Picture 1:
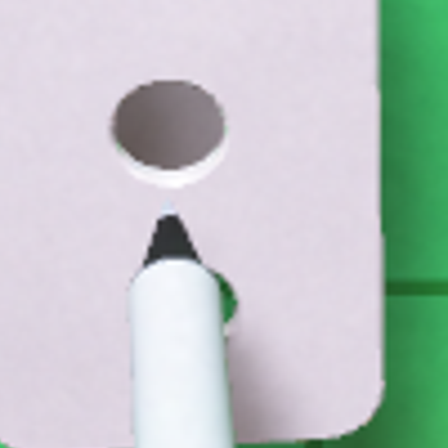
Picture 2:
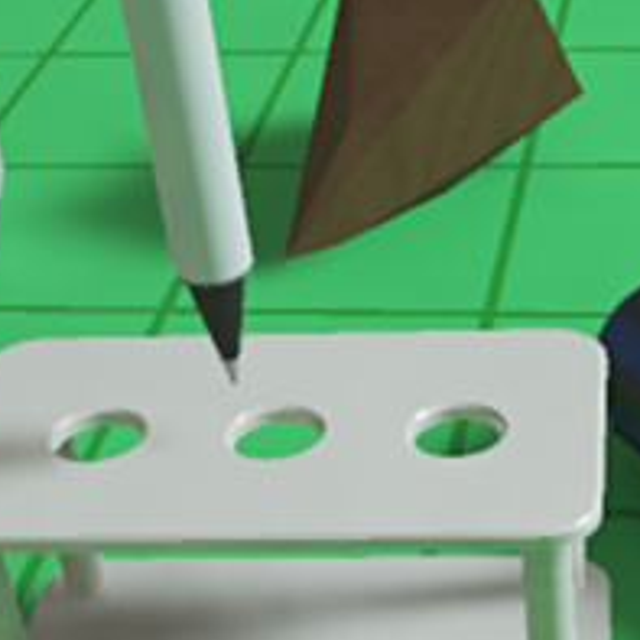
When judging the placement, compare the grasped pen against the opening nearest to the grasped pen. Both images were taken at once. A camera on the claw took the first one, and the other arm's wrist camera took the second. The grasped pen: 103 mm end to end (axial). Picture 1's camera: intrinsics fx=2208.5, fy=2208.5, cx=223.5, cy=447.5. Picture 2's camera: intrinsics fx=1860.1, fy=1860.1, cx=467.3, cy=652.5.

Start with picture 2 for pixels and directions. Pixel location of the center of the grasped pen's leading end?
x=235, y=383
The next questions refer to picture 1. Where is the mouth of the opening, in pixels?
x=169, y=133
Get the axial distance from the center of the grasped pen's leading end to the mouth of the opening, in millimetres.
5.7
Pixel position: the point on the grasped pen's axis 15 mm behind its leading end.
x=175, y=307
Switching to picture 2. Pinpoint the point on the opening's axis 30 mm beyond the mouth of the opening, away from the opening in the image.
x=234, y=160
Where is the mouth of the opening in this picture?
x=275, y=432
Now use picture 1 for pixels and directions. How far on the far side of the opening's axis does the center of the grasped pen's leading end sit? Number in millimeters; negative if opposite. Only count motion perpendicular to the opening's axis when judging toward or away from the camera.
3.5
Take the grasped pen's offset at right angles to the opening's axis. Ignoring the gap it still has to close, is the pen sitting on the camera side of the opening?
No
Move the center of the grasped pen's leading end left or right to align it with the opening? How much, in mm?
0.1 mm right
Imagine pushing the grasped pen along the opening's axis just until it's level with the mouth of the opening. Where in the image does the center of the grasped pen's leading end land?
x=167, y=168
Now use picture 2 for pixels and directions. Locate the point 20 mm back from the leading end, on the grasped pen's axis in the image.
x=201, y=206
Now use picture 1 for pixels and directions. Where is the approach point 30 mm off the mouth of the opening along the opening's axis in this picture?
x=170, y=339
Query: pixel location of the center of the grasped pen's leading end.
x=168, y=203
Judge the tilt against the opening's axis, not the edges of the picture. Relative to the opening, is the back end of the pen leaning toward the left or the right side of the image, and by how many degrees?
Toward the right side, 2 degrees
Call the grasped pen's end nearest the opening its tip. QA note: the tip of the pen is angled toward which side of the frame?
Left
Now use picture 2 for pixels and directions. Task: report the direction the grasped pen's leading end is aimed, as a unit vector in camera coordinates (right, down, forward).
[0.08, 0.75, 0.66]
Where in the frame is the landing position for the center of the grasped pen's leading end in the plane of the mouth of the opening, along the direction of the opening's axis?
x=243, y=430
